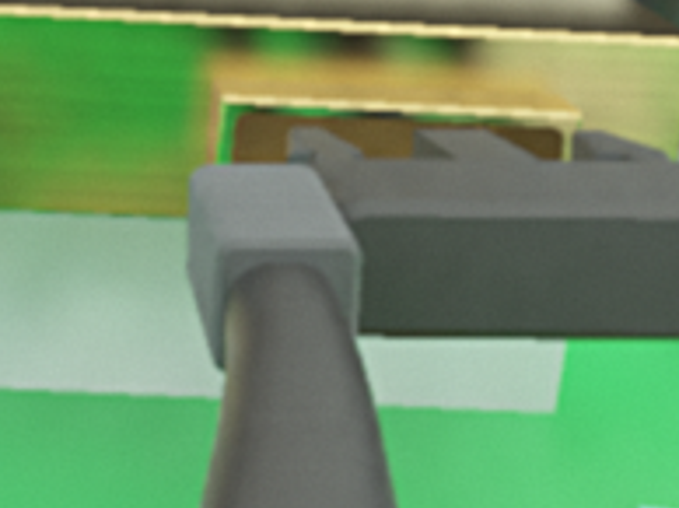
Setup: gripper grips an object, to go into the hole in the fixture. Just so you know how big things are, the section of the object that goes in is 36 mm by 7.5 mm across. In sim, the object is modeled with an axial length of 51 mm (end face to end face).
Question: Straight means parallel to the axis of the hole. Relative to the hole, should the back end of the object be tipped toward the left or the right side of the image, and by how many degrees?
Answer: Toward the right side, 2 degrees
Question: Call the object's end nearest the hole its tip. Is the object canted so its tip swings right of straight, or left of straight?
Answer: Right
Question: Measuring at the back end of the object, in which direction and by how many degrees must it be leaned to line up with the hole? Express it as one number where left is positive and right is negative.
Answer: -2°
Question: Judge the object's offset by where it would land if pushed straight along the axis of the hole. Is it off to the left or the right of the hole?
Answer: right
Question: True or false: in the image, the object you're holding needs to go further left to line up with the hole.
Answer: True
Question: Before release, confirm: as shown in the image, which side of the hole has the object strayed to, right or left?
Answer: Right
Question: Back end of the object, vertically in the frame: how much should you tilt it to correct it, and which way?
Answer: 9°, down
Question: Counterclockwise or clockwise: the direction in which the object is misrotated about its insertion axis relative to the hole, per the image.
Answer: counterclockwise
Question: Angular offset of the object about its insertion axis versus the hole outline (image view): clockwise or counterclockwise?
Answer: counterclockwise
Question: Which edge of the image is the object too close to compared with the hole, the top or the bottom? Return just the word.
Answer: top
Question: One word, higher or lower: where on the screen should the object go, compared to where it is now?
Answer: lower
